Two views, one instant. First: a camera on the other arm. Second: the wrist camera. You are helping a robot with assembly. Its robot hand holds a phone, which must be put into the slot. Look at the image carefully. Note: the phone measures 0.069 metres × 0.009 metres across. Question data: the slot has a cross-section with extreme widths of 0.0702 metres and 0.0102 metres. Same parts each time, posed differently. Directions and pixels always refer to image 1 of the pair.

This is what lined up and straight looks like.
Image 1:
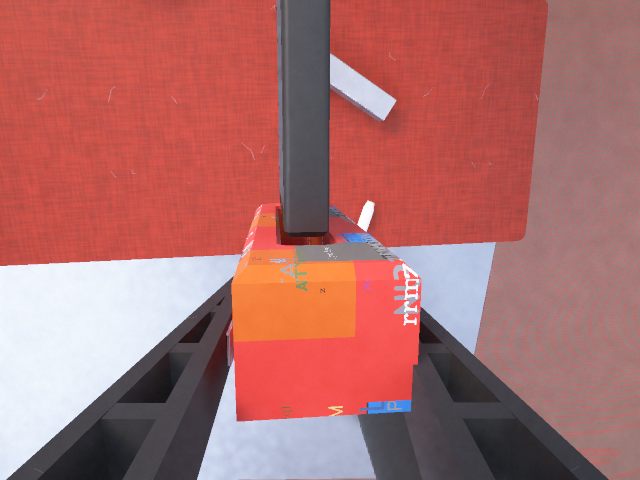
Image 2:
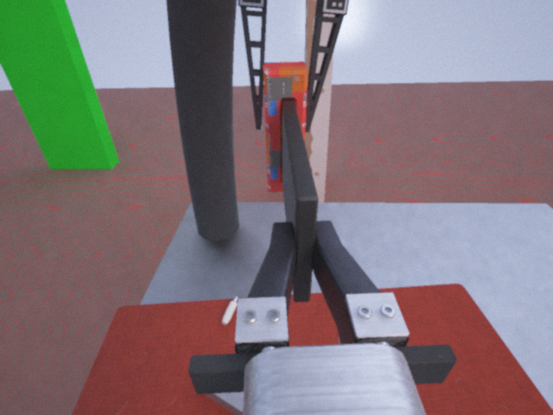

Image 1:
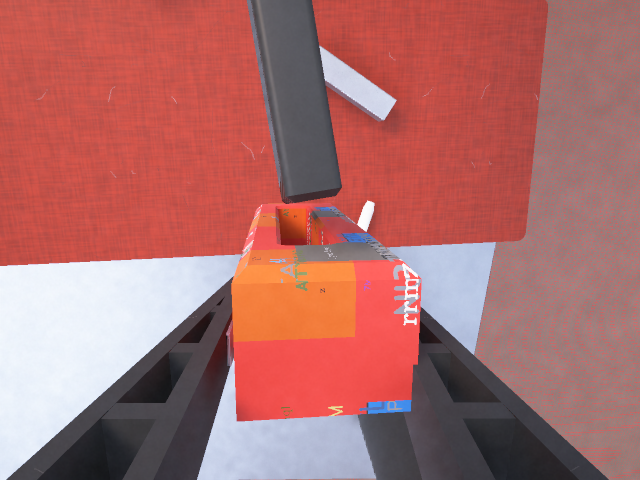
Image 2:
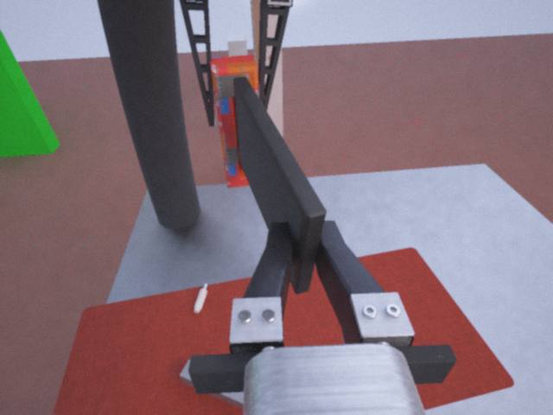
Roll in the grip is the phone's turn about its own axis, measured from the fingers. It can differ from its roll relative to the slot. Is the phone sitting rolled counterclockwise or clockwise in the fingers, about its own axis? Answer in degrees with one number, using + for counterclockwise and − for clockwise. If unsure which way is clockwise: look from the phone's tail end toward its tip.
-2
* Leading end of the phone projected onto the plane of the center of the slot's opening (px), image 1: (303, 230)
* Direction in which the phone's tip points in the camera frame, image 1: [0.17, 0.98, 0.09]

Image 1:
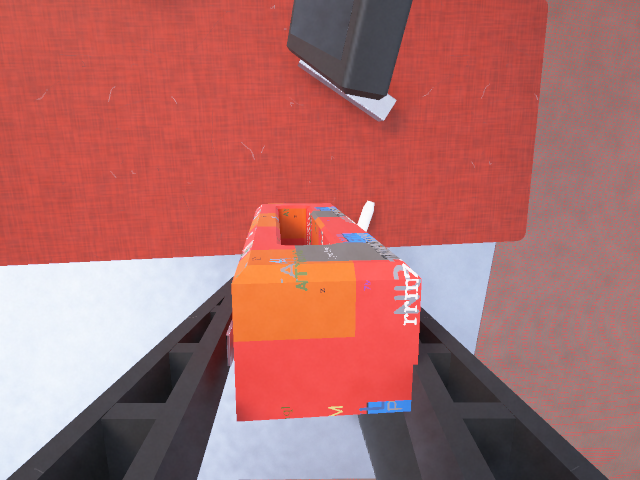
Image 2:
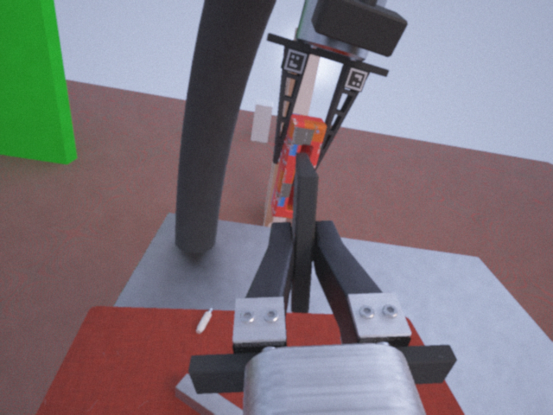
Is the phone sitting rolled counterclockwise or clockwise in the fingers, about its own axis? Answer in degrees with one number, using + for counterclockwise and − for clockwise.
-4
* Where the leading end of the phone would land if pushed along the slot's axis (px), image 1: (322, 222)
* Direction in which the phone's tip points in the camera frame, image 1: [-0.21, 0.87, 0.45]

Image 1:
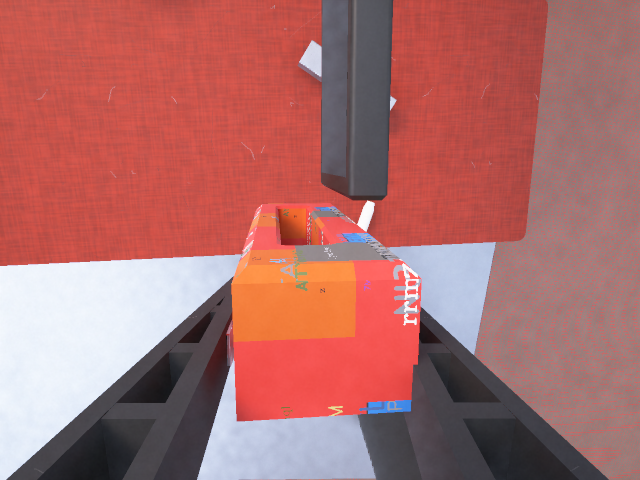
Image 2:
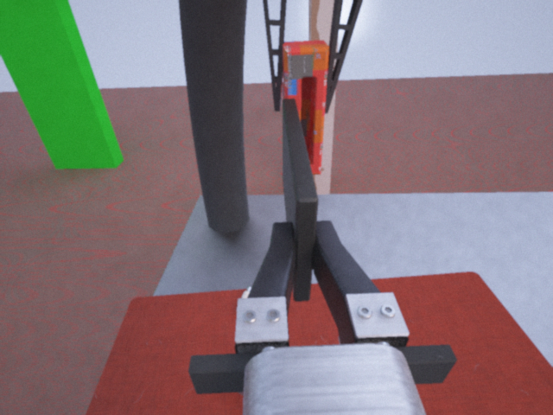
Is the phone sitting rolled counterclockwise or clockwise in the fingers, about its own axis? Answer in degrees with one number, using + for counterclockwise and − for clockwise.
0
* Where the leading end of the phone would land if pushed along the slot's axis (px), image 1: (345, 214)
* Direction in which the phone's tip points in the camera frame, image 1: [0.00, 0.99, 0.17]

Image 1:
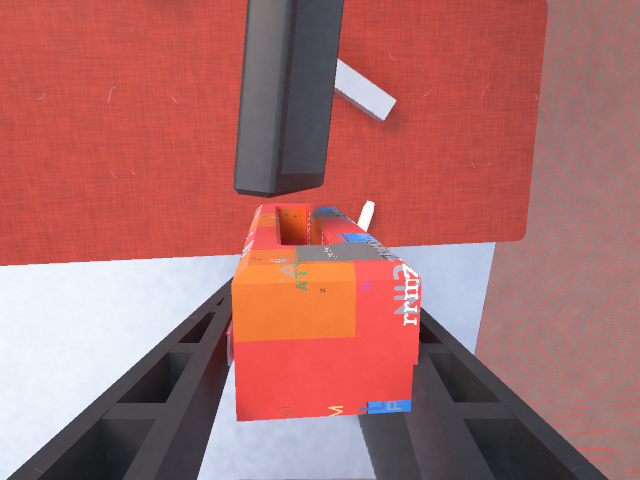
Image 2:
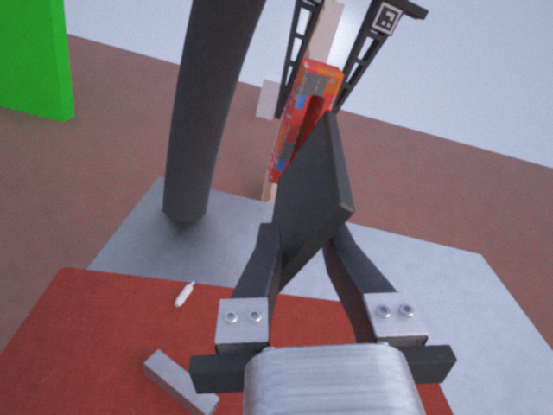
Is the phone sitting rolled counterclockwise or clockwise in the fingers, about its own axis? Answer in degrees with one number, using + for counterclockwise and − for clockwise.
-31
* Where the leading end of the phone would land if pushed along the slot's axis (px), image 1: (290, 218)
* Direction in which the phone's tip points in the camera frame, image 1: [-0.11, 0.98, 0.17]

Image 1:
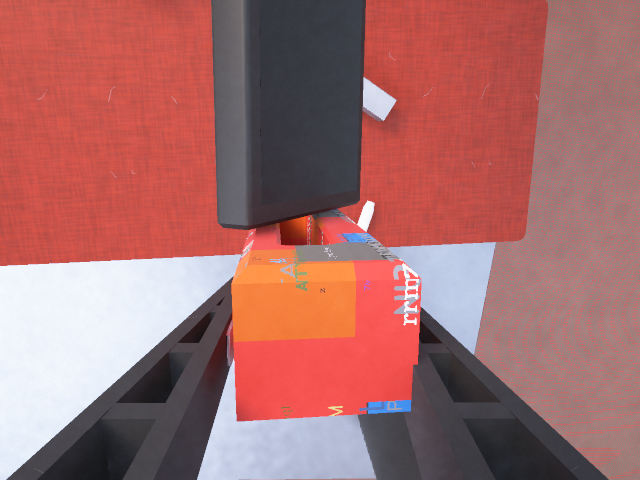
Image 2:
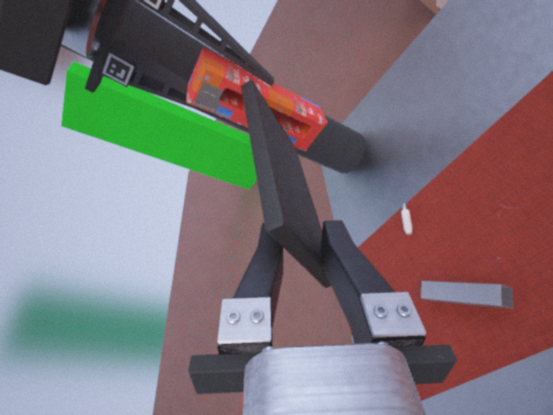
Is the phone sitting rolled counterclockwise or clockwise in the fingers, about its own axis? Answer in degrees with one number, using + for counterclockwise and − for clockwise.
+27
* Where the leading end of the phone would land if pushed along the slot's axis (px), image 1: (305, 217)
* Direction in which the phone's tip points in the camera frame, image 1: [-0.01, 0.98, 0.18]
